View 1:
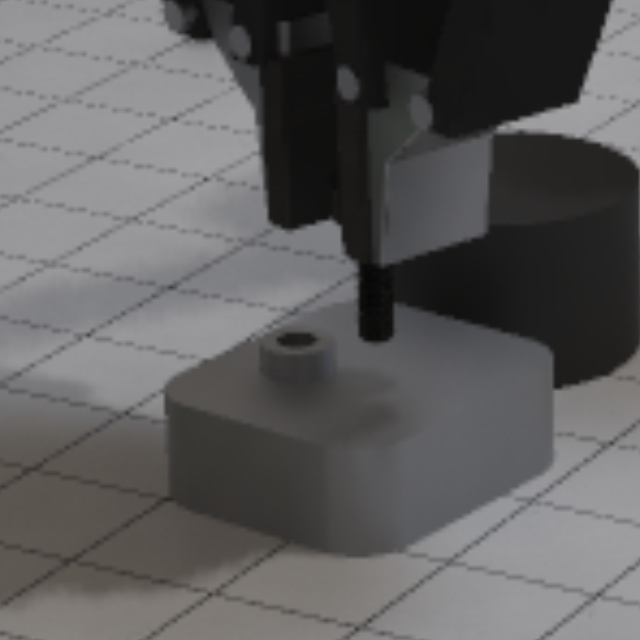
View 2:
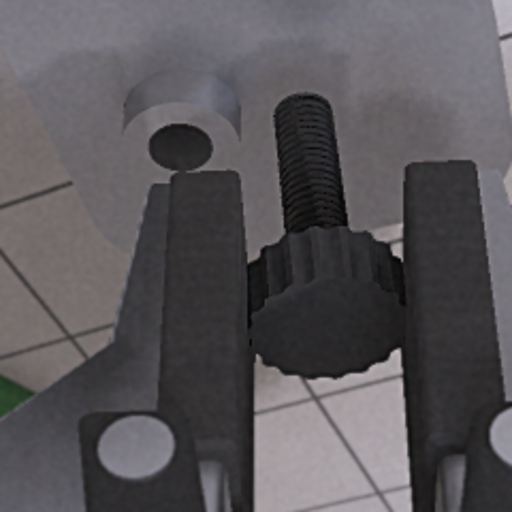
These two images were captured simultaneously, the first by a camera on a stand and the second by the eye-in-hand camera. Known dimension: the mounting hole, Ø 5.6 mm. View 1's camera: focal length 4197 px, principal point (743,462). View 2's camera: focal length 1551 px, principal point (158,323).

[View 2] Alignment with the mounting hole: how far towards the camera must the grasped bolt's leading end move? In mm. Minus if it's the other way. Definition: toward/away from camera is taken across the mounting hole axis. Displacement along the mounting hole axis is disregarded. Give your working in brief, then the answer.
View 2: tip at (302,113), mounting hole at (180,147)
View 1: tip at (376,335), mounting hole at (297,339)
Let g be the gap along the axis, d the offset away from view 2's camera, and s the offset to the right in view 2
s ≈ 10.2 mm
In view 2 it looks -3.4 mm out along the axis: 0.68 g + 0.73 d - 0.04 s = -3.4
In view 1 it looks 0.1 mm out along the axis: 0.93 g - 0.19 d - 0.32 s = 0.1
Solving: g = 2.3 mm, d = -6.3 mm
Answer: -6.3

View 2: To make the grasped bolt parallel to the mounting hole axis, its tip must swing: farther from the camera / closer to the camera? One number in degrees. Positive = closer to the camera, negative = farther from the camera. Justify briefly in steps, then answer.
Tip at (302,113)
20 mm back along its center line: (325,300)
If it were straight, that would be at (306,295)
The difference has a component of 5.5 px farther from the camera
At about 9.09 px/mm, that's 5.5 / 9.09 = 0.6 mm
Its tail end leans asin(0.6 / 20) = 2° that way, so its tip points closer to the camera
Answer: -2

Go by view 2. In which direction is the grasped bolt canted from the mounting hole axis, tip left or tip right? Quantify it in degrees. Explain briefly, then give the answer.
Tip at (302,113)
20 mm back along its center line: (325,300)
If it were straight, that would be at (306,295)
The difference has a component of 18.5 px right
At about 13.65 px/mm, that's 18.5 / 13.65 = 1.4 mm
Its tail end leans asin(1.4 / 20) = 4° that way, so its tip points left
Answer: 4° left

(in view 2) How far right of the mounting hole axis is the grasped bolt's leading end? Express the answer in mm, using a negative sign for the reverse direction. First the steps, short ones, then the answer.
Tip at (302,113), mounting hole at (180,147)
Gap along the axis ≈ 2.3 mm
Pushed straight in, it lands at (302,94)
Its miss has a component of 121.0 px right
Scale that way ≈ 11.86 px/mm
Offset = 121.0 / 11.86 = 10.2 mm
Answer: +10.2
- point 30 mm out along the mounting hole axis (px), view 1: (288,130)
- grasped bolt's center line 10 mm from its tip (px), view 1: (375,268)
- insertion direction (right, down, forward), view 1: [0.00, 0.92, 0.40]
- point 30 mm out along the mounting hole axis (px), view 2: (165,426)
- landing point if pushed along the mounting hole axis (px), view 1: (377,351)

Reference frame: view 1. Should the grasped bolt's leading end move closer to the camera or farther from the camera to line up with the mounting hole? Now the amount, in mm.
5.3 mm farther

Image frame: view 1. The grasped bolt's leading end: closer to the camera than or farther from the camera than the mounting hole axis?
closer
